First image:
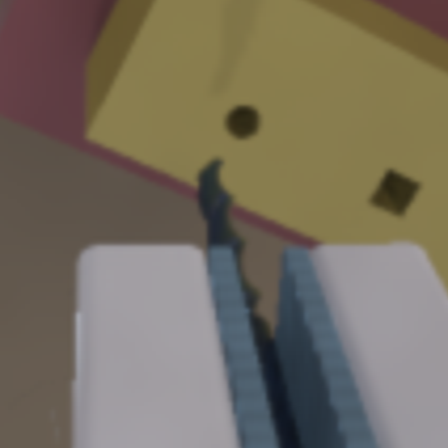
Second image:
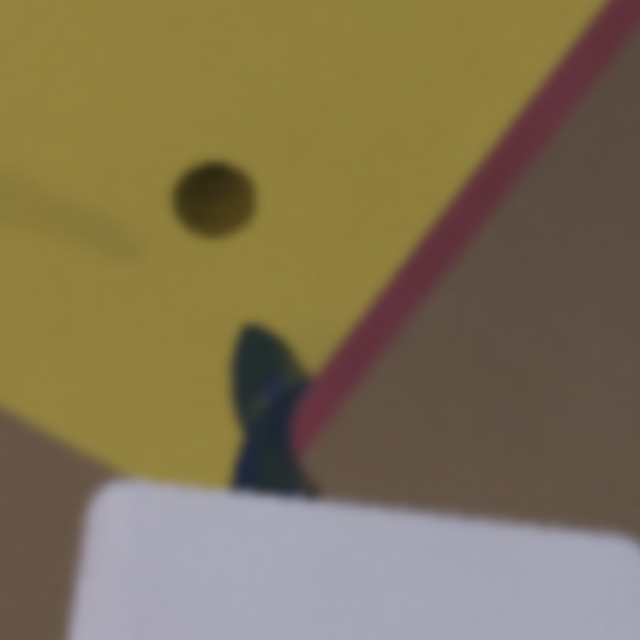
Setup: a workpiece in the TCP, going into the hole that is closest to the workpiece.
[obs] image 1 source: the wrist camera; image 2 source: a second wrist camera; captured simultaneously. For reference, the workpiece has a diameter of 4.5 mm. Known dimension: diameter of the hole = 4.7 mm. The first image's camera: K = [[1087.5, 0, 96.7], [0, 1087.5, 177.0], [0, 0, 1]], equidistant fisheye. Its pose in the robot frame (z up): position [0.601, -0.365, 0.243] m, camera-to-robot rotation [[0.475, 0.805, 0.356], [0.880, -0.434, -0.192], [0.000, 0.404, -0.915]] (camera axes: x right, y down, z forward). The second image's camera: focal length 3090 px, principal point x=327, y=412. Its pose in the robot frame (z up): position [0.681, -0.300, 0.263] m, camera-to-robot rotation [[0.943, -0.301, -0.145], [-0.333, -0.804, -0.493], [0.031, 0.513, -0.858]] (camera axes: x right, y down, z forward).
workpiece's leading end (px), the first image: x=210, y=170
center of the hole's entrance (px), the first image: x=242, y=122
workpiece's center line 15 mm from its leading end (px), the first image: x=222, y=224
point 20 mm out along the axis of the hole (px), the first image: x=264, y=185
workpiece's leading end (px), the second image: x=271, y=351
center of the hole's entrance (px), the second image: x=214, y=200
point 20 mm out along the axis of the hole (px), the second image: x=214, y=385
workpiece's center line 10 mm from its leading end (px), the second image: x=274, y=449
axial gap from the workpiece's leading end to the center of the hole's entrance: 7.3 mm
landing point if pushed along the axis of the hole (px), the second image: x=269, y=286
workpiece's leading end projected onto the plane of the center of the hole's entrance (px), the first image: x=204, y=148
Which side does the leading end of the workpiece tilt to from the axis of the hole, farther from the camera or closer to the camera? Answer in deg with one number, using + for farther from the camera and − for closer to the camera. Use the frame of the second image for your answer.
0
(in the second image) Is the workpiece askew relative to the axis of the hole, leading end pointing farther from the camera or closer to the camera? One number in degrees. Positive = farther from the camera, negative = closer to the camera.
0
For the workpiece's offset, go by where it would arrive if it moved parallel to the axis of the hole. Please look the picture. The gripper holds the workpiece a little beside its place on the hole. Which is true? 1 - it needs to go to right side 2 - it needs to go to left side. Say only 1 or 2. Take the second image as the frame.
2
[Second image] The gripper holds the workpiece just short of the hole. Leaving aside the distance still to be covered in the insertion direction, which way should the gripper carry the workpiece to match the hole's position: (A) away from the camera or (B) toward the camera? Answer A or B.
B
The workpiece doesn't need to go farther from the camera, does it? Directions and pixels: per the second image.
No, it doesn't.
